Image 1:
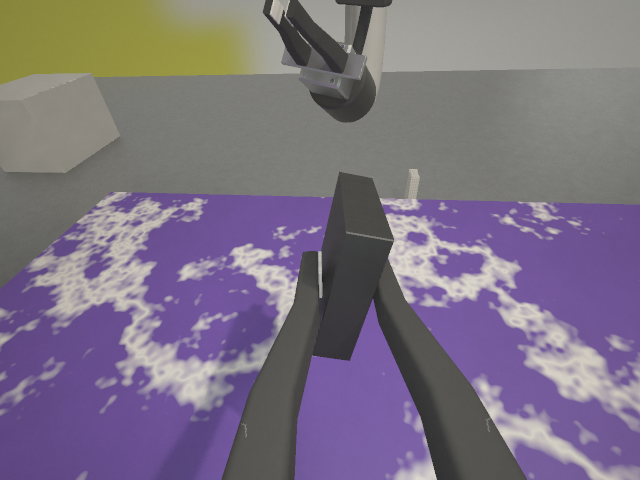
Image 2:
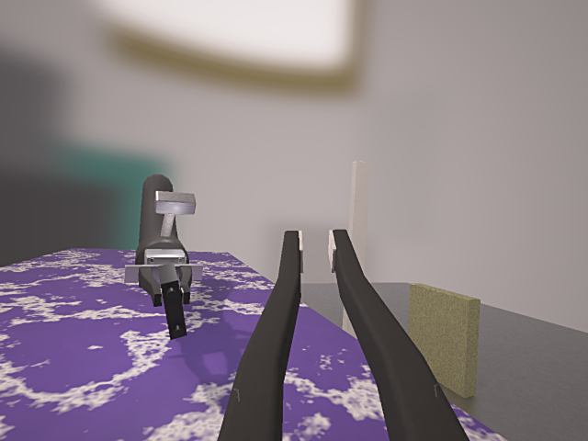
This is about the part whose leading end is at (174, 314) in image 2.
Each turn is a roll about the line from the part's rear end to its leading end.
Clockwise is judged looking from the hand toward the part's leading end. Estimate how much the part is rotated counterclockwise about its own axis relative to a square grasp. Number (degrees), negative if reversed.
-12.4

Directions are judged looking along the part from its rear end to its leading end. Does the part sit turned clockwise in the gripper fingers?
Yes
